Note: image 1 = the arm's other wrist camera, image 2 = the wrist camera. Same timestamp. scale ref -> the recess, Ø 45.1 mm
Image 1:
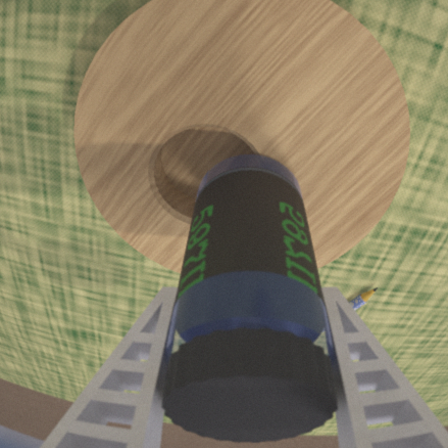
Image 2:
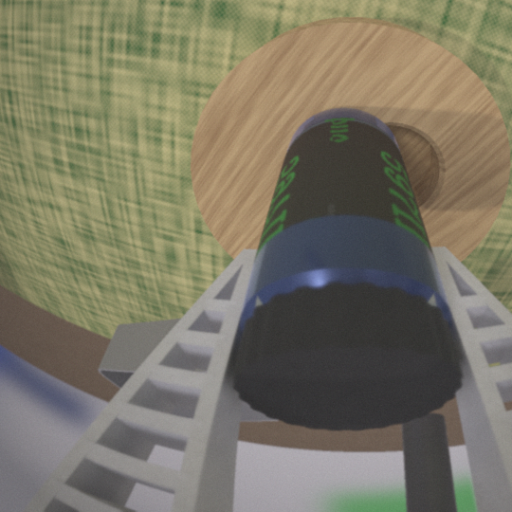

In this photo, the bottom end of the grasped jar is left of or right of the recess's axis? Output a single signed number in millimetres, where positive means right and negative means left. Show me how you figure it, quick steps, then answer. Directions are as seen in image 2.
Leading end at [343, 159], recess at [387, 178]
Gap along the axis ≈ 0.2 mm
Pushed straight in, it lands at [343, 158]
Its miss has a component of 40.8 px left
Scale that way ≈ 2.52 px/mm
Offset = 40.8 / 2.52 = 16.2 mm
=> -16.2

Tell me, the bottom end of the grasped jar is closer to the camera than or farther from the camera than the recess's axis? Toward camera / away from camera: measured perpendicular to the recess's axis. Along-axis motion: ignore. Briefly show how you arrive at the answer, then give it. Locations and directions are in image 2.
Image 2: leading end at [343, 159], recess at [387, 178]
Image 1: leading end at [249, 198], recess at [206, 179]
Let g be the gap along the axis, d the offset away from image 2's camera, and s the offset to the right in image 2
s ≈ -16.2 mm
In image 2 it looks -11.1 mm out along the axis: 0.53 g + 0.84 d + 0.09 s = -11.1
In image 1 it looks 4.3 mm out along the axis: 0.51 g - 0.8 d + 0.3 s = 4.3
Solving: g = 0.0 mm, d = -11.5 mm
=> Closer
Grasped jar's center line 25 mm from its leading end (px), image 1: [249, 236]
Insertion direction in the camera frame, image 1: [0.00, -0.53, 0.85]
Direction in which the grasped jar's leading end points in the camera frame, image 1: [0.00, -0.53, 0.85]
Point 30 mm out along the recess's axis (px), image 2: [397, 224]
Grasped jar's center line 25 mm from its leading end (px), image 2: [343, 194]
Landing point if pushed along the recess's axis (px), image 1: [249, 198]
